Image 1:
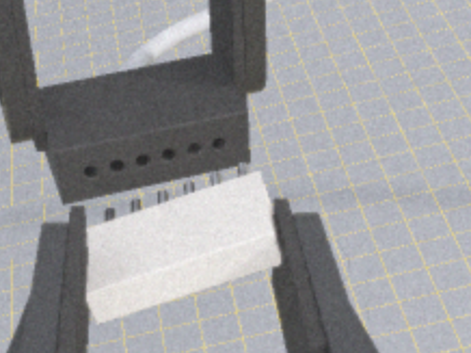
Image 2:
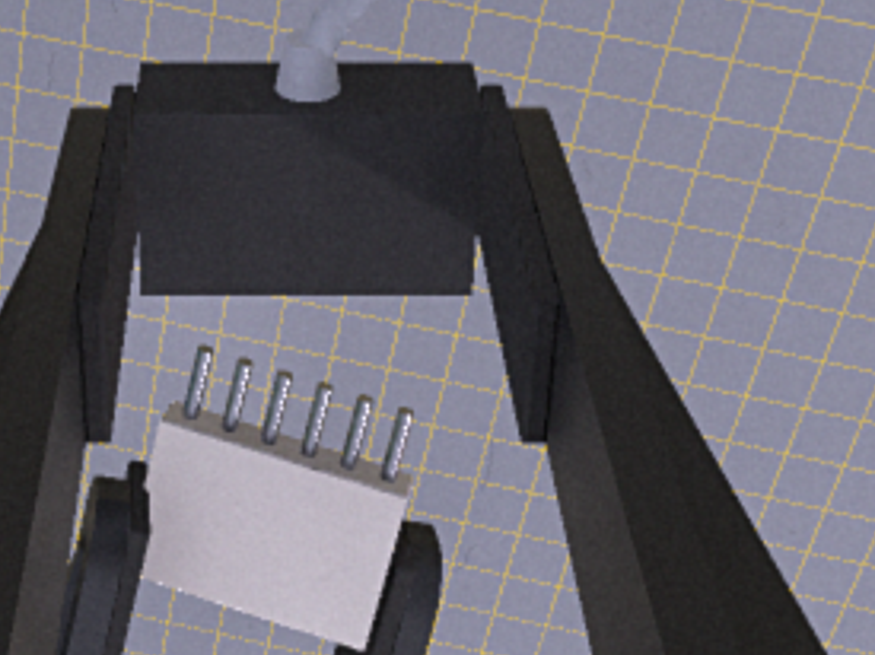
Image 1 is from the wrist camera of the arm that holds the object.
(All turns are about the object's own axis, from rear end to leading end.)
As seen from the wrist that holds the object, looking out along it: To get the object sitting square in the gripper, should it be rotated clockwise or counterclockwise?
clockwise

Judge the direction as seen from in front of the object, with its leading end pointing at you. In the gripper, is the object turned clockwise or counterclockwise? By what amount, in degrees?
18.3° clockwise

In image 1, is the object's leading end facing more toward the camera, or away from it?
away

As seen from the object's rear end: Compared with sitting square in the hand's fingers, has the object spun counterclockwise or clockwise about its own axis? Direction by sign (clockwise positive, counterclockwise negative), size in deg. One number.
-18.3

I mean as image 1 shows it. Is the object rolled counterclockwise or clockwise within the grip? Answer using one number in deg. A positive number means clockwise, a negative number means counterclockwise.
-18.3
